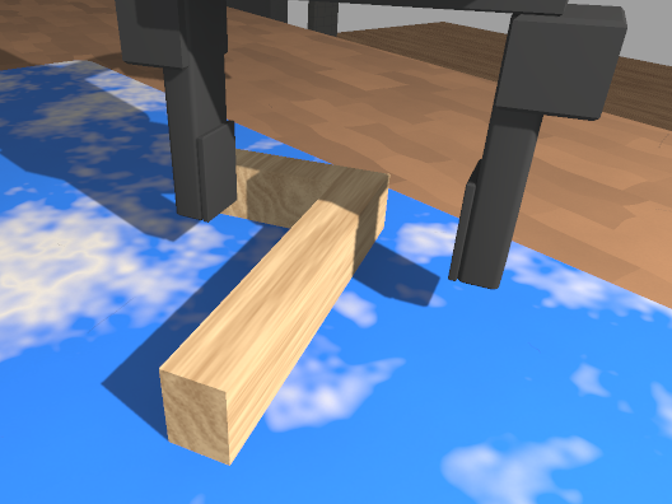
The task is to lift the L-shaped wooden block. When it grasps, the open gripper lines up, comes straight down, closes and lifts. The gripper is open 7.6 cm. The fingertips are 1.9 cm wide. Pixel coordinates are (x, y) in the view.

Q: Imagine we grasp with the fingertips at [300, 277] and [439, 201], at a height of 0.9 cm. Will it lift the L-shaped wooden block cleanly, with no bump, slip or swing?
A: No
